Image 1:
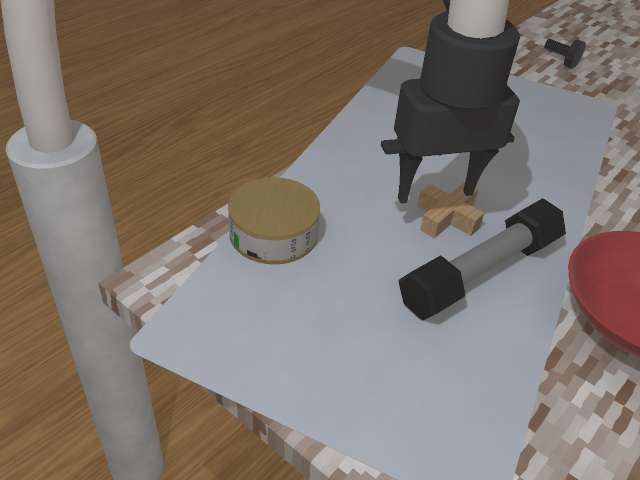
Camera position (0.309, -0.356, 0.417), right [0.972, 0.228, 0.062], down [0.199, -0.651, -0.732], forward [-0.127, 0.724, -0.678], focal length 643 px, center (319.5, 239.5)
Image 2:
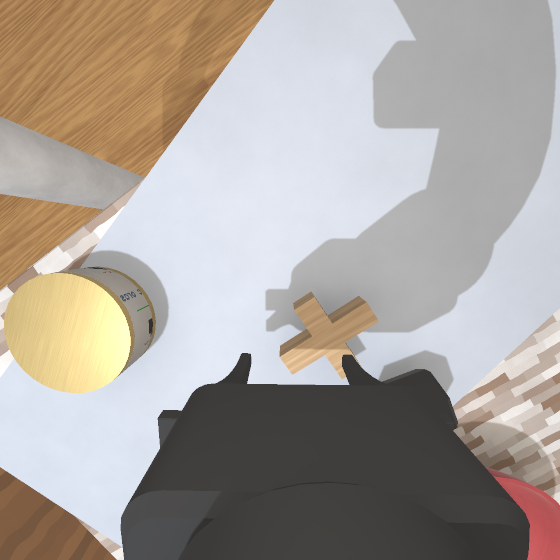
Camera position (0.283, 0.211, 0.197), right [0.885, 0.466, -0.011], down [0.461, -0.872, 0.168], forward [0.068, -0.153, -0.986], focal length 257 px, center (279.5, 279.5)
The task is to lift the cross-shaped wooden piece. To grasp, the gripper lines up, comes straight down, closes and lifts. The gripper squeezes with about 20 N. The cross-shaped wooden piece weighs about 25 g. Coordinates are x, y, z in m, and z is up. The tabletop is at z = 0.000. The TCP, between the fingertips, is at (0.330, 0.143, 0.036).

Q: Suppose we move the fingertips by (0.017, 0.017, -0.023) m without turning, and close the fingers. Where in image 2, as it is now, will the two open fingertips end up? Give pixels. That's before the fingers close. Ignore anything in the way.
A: (284, 337) and (365, 337)

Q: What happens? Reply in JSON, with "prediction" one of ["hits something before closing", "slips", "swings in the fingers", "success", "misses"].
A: {"prediction": "success"}

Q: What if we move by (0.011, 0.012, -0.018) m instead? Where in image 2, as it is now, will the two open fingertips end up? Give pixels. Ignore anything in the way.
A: (274, 341) and (357, 342)
